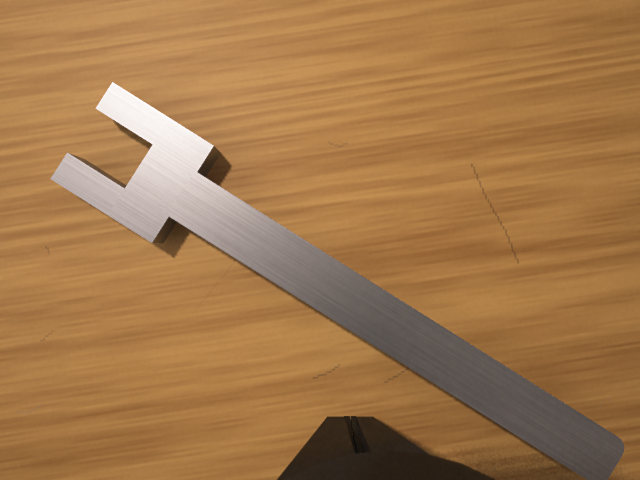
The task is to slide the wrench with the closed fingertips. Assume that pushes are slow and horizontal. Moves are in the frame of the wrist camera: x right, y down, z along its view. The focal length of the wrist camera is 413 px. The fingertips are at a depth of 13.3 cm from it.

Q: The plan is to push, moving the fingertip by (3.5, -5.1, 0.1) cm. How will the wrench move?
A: It slides, and turns counterclockwise by about 25° (seen from above).

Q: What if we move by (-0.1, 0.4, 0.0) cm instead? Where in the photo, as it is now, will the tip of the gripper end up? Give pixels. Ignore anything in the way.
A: (348, 437)

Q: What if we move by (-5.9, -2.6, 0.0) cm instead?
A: (168, 345)

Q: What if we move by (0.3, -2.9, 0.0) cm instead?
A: (359, 336)
